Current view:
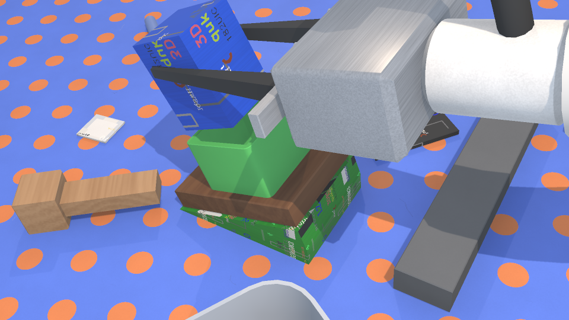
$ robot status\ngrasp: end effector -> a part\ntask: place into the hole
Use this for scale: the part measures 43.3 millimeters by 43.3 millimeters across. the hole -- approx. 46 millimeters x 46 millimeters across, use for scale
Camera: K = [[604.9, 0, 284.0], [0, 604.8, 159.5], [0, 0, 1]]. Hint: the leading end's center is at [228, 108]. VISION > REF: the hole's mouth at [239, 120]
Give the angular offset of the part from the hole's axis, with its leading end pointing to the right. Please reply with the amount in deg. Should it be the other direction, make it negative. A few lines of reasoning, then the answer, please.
Leading end at [228, 108]
50 mm back along its center line: [188, 39]
If it were straight, that would be at [195, 38]
The difference has a component of 6.6 px to the left
At about 1.71 px/mm, that's 6.6 / 1.71 = 3.9 mm
Its rear end leans asin(3.9 / 50) = 4° that way, so its leading end points to the right
=> +4
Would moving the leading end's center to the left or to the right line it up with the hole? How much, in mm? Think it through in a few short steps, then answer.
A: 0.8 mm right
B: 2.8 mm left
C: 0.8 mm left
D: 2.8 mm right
Leading end at [228, 108], hole at [239, 120]
Gap along the axis ≈ 8.6 mm
Pushed straight in, it lands at [234, 119]
Its miss has a component of 4.4 px to the left
Scale that way ≈ 1.58 px/mm
Offset = 4.4 / 1.58 = 2.8 mm
=> D
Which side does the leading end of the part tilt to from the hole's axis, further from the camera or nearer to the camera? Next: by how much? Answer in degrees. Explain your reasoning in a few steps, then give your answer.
If it were straight, the part would be seen about 64° from end-on
It's seen about 69° from end-on
Its rear end leans 69 - 64 = 5° further from the camera, so its leading end points nearer to the camera
=> nearer, 5 degrees
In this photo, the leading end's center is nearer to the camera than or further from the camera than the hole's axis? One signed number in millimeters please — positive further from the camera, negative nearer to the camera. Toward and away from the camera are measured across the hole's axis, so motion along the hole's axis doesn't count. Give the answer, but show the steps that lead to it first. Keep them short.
Leading end at [228, 108], hole at [239, 120]
Gap along the axis ≈ 8.6 mm
Pushed straight in, it lands at [234, 119]
Its miss has a component of 2.8 px further from the camera
Scale that way ≈ 0.72 px/mm
Offset = 2.8 / 0.72 = 3.9 mm
=> +3.9
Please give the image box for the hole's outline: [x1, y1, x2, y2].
[191, 98, 286, 144]
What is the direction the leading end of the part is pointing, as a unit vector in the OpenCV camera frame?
[0.43, 0.77, 0.47]
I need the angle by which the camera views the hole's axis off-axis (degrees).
63 degrees
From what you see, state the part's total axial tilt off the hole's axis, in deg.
6 degrees
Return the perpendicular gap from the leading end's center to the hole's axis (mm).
4.8 mm
